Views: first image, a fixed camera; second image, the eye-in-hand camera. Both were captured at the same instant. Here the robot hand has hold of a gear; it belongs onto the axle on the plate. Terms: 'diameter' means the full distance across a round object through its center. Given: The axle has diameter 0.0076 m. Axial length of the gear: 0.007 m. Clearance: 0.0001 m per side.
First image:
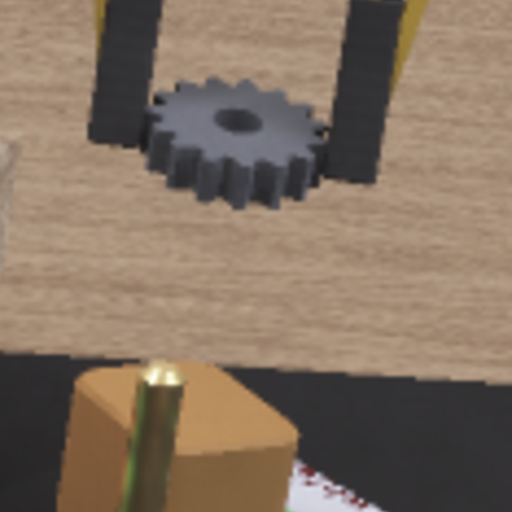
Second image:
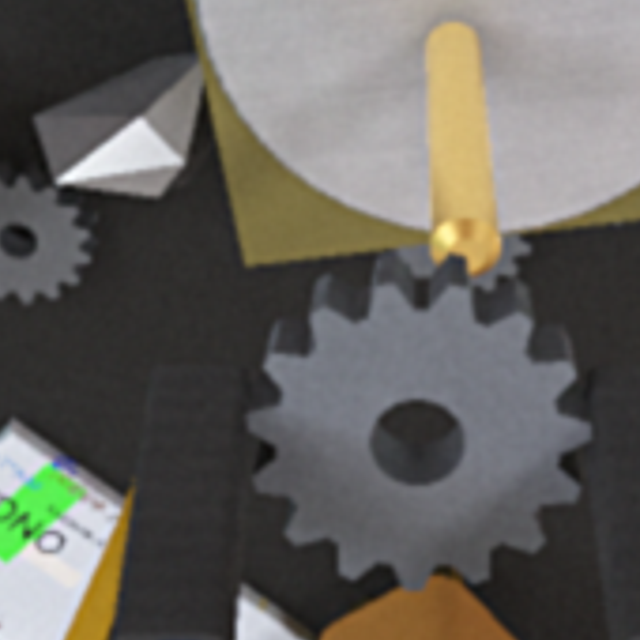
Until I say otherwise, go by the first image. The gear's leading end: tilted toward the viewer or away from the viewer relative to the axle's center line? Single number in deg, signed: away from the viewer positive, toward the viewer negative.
10.4
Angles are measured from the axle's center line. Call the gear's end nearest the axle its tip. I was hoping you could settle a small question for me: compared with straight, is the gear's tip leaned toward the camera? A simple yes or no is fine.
No
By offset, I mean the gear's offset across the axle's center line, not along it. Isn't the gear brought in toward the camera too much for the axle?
Yes
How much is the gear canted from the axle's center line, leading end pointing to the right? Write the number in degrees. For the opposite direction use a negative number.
-0.7
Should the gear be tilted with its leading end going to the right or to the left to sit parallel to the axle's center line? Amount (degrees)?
0.7° right
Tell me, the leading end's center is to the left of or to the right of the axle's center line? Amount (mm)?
5.2 mm right
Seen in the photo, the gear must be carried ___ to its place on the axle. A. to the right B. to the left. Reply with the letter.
B
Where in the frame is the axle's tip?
(163,366)
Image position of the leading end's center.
(230,163)
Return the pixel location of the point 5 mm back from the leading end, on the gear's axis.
(235,135)
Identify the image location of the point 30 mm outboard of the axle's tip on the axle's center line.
(191,188)
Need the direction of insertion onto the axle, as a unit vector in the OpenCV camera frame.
[-0.13, 0.93, 0.34]
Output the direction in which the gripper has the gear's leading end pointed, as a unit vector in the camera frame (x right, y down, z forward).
[-0.12, 0.86, 0.50]
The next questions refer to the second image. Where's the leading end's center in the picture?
(418,403)
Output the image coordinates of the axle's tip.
(466,255)
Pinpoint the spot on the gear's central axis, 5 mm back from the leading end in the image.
(417,429)
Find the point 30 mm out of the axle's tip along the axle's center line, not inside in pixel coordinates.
(476,421)
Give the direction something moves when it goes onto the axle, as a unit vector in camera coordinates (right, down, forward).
[0.02, -0.53, 0.85]
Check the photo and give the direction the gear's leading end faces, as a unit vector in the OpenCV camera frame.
[0.03, -0.37, 0.93]
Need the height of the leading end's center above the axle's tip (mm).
37.6
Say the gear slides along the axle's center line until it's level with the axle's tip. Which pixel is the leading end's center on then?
(416,193)
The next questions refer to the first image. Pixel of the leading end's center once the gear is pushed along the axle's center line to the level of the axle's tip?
(193,390)
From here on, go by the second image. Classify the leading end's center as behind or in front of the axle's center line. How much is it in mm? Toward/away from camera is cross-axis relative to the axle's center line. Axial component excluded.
7.8 mm in front
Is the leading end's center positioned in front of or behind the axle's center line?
in front
